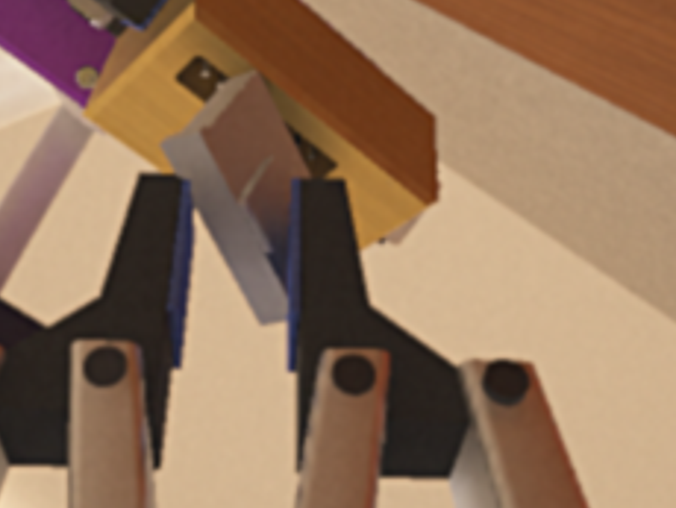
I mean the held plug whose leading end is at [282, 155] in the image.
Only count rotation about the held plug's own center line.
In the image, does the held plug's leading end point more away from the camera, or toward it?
Away

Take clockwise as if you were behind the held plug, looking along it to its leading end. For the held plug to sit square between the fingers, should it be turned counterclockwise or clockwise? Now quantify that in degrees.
Clockwise, 29°

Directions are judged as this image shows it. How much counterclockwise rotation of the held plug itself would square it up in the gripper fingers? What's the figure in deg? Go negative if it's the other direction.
-29

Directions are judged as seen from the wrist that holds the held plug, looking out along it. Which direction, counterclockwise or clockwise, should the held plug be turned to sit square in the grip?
Clockwise
